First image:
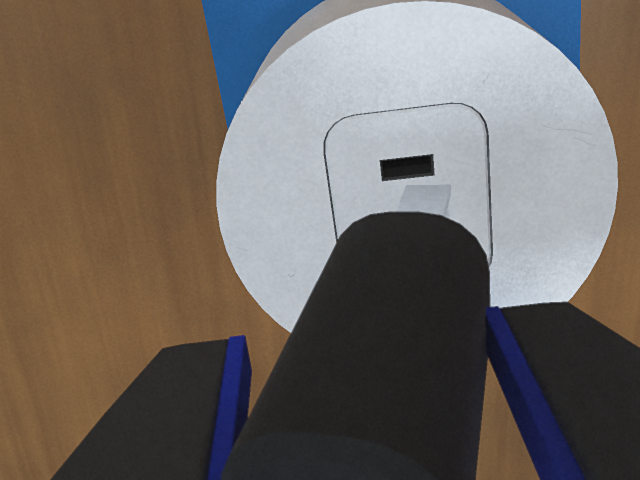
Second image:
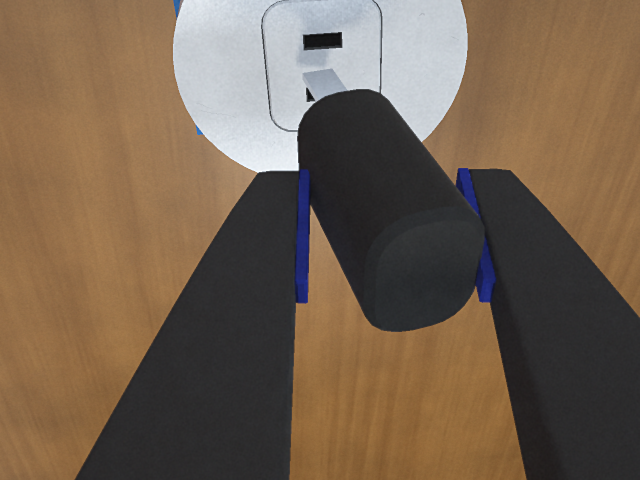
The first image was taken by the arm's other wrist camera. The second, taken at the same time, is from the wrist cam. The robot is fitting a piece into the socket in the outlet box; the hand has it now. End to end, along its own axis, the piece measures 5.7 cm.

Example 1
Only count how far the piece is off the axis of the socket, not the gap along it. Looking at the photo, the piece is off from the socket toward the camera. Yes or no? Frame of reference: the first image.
Yes
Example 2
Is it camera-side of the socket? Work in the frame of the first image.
Yes.
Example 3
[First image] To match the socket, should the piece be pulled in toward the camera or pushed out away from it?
Pushed out
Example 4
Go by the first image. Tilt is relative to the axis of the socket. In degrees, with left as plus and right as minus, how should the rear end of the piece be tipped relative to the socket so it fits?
-13°
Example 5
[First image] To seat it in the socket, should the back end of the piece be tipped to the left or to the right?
right
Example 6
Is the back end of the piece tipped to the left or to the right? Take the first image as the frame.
left
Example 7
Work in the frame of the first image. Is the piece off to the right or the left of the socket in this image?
The right
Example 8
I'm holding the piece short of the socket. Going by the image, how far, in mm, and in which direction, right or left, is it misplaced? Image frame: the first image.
2.4 mm, right
